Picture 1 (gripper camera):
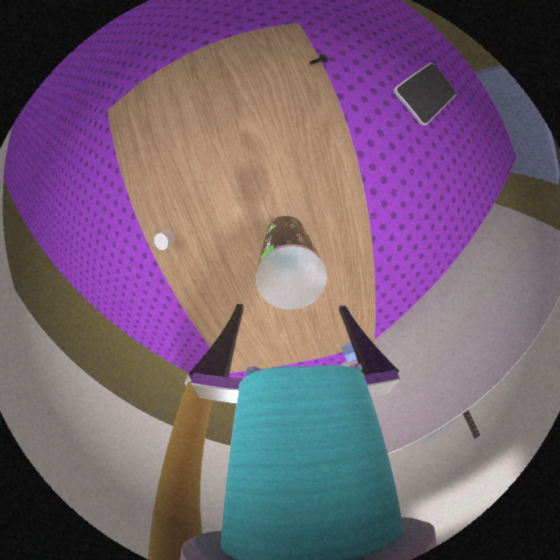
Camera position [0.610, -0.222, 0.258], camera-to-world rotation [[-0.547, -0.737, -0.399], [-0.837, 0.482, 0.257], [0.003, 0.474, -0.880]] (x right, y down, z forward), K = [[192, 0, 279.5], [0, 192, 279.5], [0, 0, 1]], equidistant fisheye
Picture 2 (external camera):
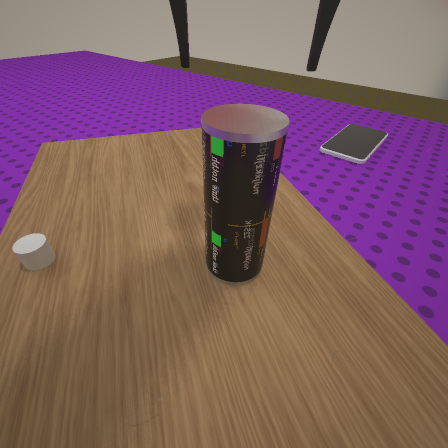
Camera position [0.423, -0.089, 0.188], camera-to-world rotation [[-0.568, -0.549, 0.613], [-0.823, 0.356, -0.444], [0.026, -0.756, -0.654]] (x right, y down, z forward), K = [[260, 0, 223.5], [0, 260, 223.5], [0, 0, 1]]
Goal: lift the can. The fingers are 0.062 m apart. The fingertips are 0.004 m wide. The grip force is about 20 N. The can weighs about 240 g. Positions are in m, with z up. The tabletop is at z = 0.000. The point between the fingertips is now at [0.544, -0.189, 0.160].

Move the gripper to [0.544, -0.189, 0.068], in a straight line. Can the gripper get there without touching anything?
No.
